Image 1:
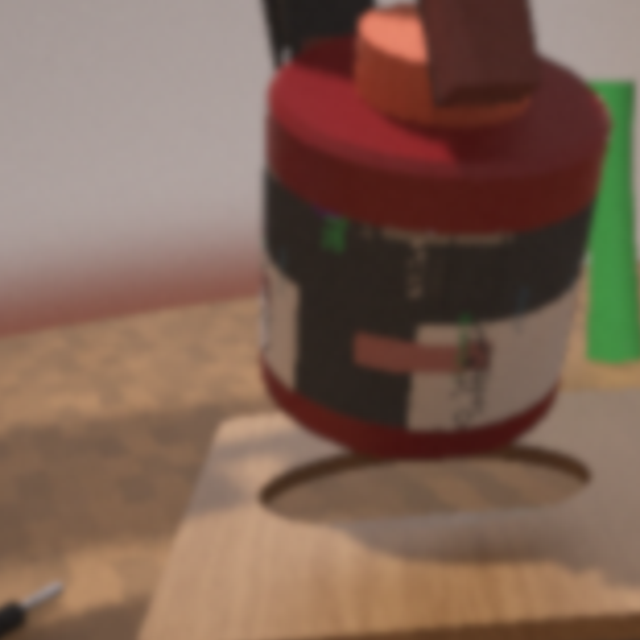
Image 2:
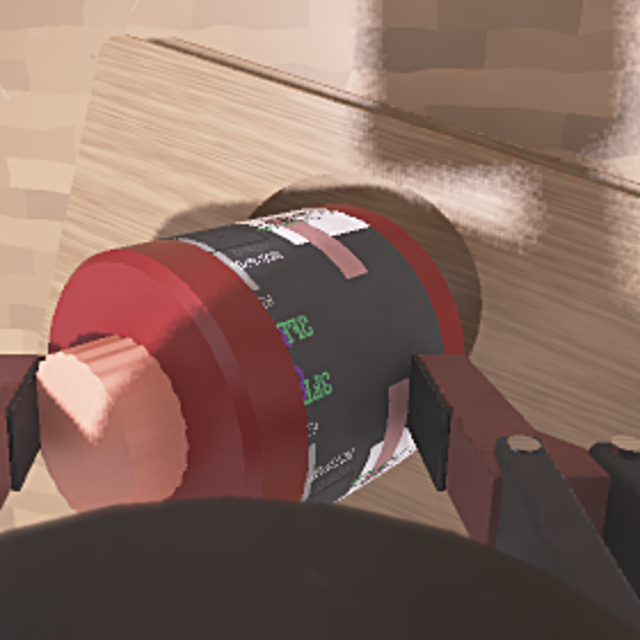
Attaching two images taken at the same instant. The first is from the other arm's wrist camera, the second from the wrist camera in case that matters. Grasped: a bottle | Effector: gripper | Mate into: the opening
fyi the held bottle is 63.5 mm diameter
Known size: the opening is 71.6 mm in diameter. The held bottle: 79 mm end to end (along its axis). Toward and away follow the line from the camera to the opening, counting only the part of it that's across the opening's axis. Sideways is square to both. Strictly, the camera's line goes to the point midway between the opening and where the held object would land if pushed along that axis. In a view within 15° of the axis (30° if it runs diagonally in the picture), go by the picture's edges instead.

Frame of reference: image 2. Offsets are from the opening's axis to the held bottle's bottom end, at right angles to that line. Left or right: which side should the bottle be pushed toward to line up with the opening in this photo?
left
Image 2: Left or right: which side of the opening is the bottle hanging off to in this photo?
right
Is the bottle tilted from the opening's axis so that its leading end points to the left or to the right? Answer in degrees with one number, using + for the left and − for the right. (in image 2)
-25
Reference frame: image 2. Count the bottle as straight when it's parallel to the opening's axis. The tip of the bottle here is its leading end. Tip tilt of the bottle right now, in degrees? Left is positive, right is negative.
-25°
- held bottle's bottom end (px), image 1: (409, 373)
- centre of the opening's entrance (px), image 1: (424, 479)
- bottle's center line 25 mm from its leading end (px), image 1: (419, 275)
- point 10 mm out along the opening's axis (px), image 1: (421, 434)
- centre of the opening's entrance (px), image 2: (345, 301)
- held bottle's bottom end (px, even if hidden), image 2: (351, 331)
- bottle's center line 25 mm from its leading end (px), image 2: (283, 357)
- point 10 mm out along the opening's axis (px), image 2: (338, 312)
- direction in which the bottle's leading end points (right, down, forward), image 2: [0.72, -0.17, 0.67]
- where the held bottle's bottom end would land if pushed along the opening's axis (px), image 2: (365, 303)
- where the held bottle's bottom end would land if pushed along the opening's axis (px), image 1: (416, 474)
